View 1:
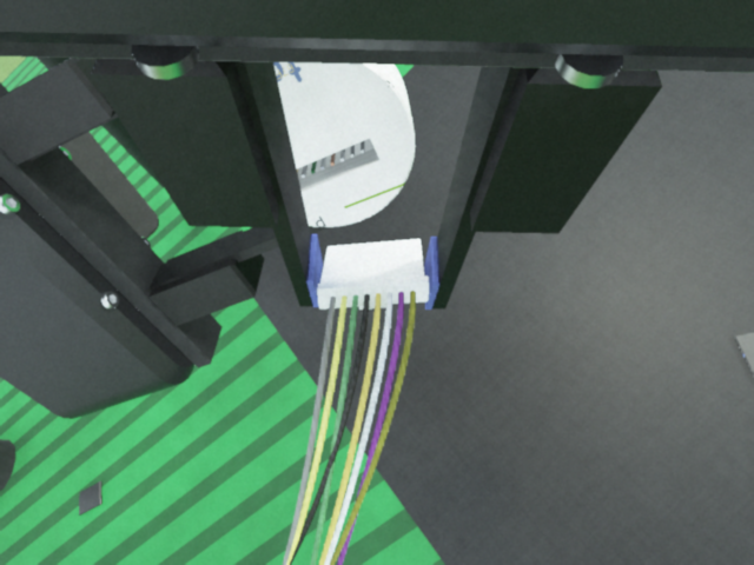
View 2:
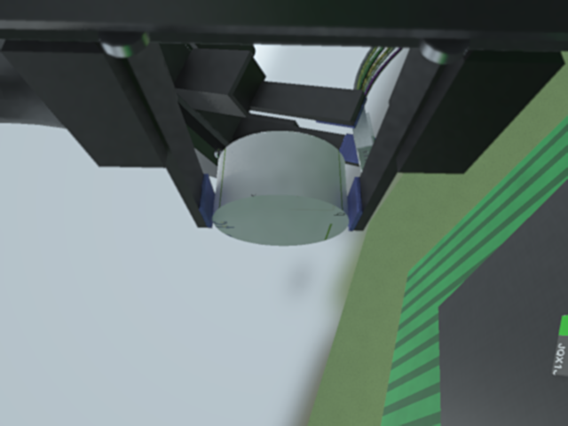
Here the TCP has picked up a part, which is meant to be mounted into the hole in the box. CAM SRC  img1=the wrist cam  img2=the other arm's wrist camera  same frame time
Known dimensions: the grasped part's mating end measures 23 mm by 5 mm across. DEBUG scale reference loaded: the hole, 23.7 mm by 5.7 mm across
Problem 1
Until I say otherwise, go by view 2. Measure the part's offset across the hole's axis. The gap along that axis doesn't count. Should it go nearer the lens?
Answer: Yes

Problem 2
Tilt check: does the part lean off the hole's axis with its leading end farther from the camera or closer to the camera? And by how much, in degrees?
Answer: 1.0 deg farther

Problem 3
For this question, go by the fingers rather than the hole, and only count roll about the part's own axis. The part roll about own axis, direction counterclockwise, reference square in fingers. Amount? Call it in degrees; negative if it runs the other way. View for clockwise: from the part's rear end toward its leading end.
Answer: 7.1

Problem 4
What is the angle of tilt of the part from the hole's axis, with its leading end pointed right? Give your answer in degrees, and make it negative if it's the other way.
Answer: 5.1

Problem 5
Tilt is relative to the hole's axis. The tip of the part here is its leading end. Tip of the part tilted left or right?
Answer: Right

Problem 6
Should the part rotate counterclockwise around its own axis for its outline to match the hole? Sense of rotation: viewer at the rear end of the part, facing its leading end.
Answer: Yes

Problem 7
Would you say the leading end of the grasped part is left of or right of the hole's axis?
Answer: Right

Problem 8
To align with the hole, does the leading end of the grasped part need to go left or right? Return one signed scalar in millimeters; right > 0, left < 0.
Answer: -23.4
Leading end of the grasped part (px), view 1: (374,250)
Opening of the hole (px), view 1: (327,169)
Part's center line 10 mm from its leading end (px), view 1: (373,273)
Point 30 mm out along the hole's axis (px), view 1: (316,247)
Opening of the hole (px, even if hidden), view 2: (296,167)
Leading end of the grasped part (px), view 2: (367,165)
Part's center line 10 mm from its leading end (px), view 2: (362,140)
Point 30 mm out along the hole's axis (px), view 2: (296,95)
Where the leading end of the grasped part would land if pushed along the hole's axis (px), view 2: (367,170)
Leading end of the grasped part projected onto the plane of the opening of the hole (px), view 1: (374,246)

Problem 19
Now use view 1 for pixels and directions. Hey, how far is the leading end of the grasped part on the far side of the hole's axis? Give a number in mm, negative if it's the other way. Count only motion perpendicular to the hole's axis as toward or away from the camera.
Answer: 20.7

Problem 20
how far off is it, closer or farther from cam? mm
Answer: farther, 20.7 mm
